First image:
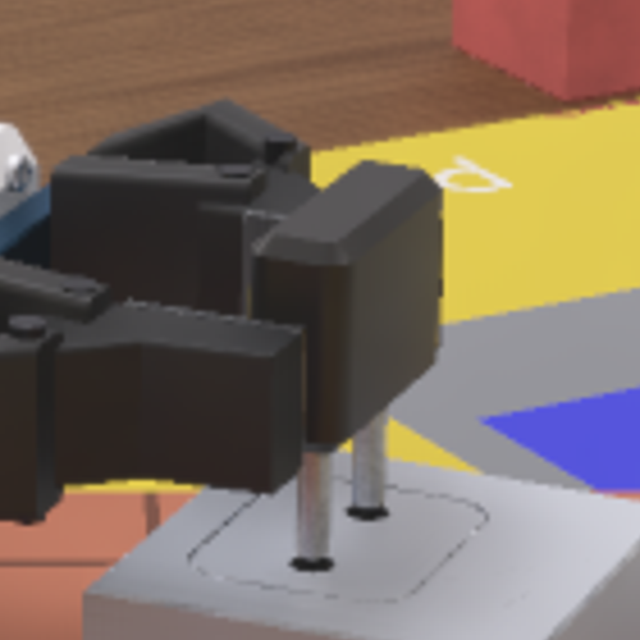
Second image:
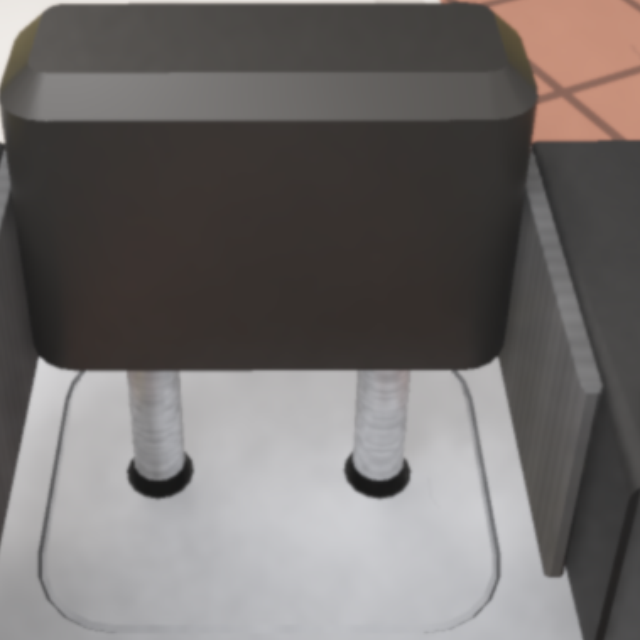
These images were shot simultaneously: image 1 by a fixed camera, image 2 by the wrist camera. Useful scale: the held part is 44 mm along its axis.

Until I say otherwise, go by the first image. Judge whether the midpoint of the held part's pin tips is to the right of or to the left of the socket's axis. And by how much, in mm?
0.0 mm

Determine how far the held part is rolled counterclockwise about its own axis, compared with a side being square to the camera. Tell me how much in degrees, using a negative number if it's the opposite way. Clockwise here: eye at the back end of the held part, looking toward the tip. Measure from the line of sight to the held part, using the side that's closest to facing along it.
-21.3

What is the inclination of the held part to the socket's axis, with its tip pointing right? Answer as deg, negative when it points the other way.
0.0
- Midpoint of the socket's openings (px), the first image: [339, 537]
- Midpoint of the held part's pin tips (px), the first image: [340, 530]
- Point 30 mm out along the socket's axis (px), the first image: [345, 314]
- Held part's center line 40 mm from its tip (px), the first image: [348, 230]
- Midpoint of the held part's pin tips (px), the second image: [268, 462]
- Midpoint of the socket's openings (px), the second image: [268, 470]
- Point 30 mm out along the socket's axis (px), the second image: [268, 206]
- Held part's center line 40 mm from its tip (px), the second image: [267, 84]
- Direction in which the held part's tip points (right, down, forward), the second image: [0.00, 0.84, 0.53]
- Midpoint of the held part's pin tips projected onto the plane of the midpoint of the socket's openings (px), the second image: [268, 470]
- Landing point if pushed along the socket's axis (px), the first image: [340, 537]

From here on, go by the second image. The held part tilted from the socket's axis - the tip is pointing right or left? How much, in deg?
0.0°
